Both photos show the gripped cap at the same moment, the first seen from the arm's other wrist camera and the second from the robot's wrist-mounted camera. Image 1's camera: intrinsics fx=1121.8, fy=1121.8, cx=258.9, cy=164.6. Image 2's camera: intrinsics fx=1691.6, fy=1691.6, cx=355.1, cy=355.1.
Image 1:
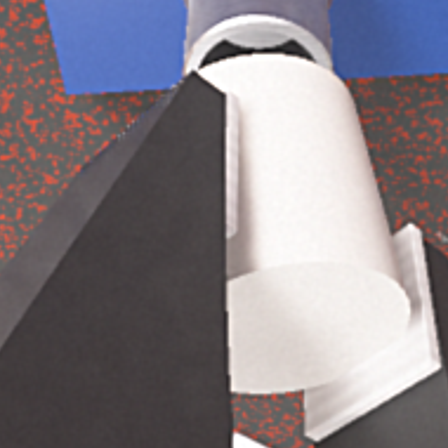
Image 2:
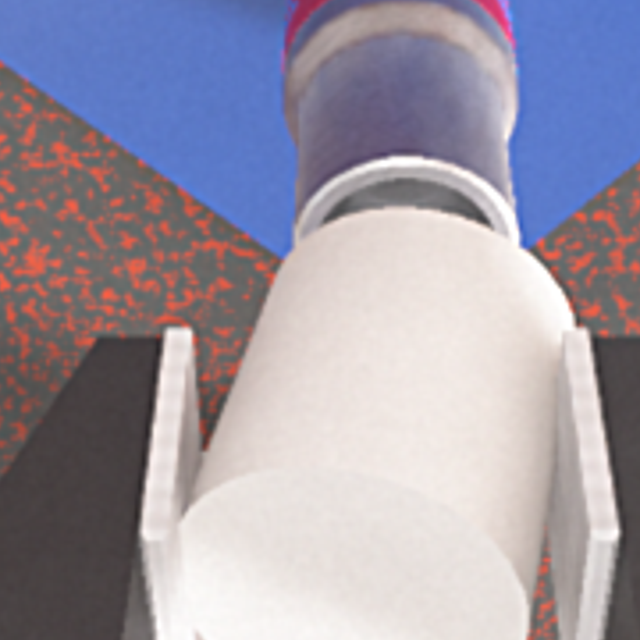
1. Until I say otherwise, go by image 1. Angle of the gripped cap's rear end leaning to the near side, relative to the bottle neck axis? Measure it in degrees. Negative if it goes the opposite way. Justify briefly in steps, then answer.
If it were straight, the gripped cap would be seen about 40° from end-on
It's seen about 49° from end-on
Its rear end leans 49 - 40 = 9° to the far side, so its leading end points to the near side
So: -9
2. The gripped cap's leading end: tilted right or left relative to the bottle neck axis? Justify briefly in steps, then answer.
Leading end at (252, 128)
20 mm back along its center line: (281, 282)
If it were straight, that would be at (251, 264)
The difference has a component of 31.0 px right
At about 10.5 px/mm, that's 31.0 / 10.5 = 3.0 mm
Its rear end leans asin(3.0 / 20) = 9° that way, so its leading end points left
So: left
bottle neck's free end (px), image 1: (258, 81)
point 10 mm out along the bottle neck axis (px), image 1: (258, 137)
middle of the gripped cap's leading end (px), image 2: (420, 332)
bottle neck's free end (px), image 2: (405, 253)
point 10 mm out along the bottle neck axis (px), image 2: (408, 339)
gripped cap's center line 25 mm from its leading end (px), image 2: (348, 590)
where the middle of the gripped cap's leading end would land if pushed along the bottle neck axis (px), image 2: (417, 253)
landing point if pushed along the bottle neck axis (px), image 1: (252, 76)
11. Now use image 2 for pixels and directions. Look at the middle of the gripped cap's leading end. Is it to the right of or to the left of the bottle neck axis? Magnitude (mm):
right, 0.9 mm
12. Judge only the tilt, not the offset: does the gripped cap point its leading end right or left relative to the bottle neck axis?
right
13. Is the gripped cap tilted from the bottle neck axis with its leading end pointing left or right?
right
